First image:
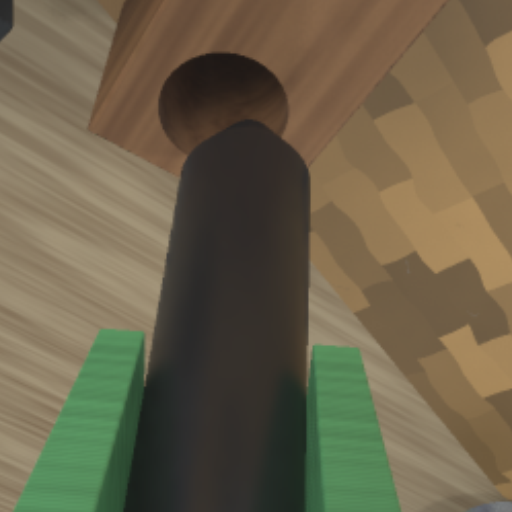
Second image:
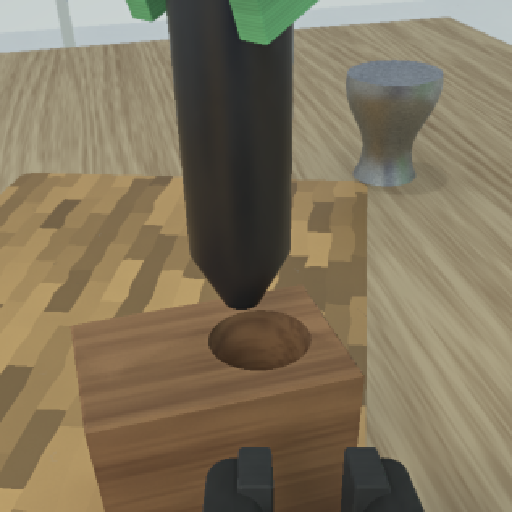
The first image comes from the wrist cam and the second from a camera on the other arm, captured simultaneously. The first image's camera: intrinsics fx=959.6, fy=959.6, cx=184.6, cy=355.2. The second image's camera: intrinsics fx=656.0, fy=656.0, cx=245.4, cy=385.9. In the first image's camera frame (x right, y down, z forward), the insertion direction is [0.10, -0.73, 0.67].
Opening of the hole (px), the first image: [223, 111]

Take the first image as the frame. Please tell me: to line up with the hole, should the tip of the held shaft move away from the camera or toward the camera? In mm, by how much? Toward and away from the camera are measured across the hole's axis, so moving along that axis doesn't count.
Away, 0.4 mm
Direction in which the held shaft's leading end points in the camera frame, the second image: [0.03, 0.77, 0.64]
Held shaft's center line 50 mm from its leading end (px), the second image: [233, 81]
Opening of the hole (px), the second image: [259, 338]

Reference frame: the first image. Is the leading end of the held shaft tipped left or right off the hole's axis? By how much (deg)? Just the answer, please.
Right, 0.2°

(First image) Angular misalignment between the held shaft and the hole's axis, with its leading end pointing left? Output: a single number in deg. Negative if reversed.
-0.2
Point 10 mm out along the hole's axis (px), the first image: [219, 141]
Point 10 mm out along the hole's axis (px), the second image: [258, 304]
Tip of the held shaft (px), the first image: [249, 139]
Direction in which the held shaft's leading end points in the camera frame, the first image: [0.10, -0.73, 0.67]
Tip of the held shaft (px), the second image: [242, 300]

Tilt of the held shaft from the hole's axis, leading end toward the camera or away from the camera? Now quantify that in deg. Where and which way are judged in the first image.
Away, 0.1°
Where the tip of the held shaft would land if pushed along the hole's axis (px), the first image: [251, 112]
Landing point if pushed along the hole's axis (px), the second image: [243, 330]

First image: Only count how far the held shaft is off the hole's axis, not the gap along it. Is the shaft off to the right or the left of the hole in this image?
The right

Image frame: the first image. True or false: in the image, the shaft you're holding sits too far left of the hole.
False

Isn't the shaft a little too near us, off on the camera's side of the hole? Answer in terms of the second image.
No

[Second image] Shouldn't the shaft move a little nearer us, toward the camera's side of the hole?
Yes
